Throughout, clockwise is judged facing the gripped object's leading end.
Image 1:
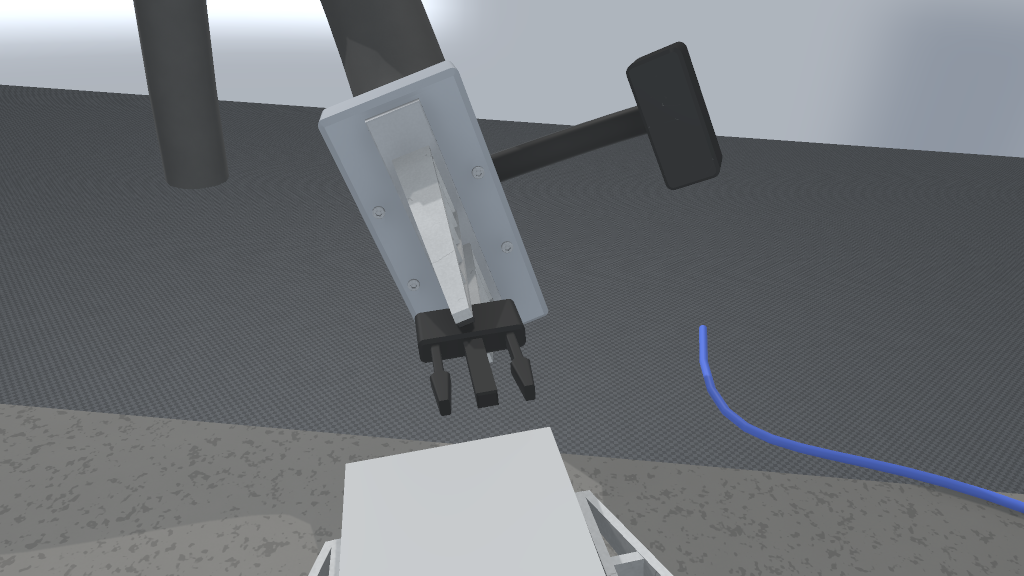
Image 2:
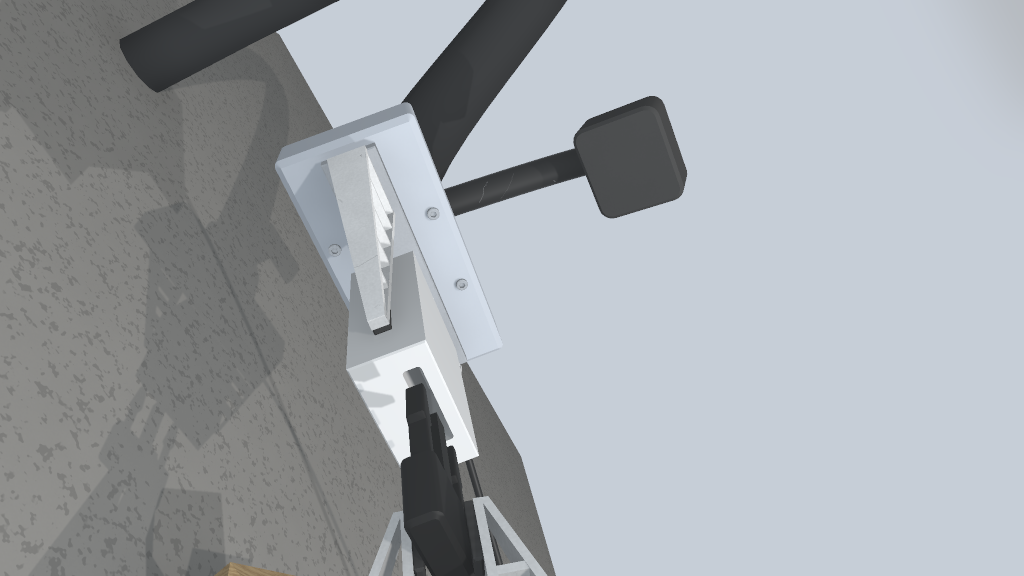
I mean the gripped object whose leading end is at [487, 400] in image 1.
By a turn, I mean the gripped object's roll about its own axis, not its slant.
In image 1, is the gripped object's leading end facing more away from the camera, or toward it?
Toward
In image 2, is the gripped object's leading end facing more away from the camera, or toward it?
Away
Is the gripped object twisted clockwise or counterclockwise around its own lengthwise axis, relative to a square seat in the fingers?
Clockwise
